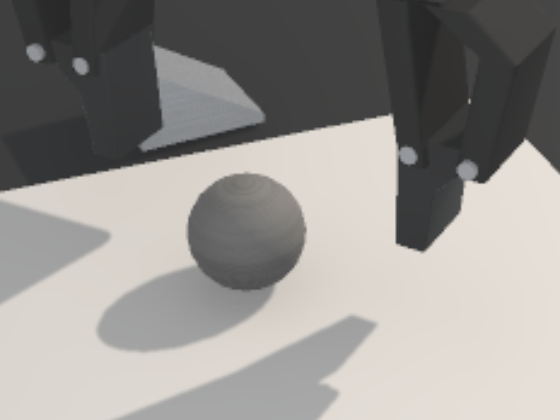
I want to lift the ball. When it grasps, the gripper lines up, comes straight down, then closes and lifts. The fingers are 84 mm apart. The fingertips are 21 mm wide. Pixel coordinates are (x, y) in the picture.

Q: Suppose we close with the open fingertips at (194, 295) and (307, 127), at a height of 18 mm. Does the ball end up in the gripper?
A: Yes
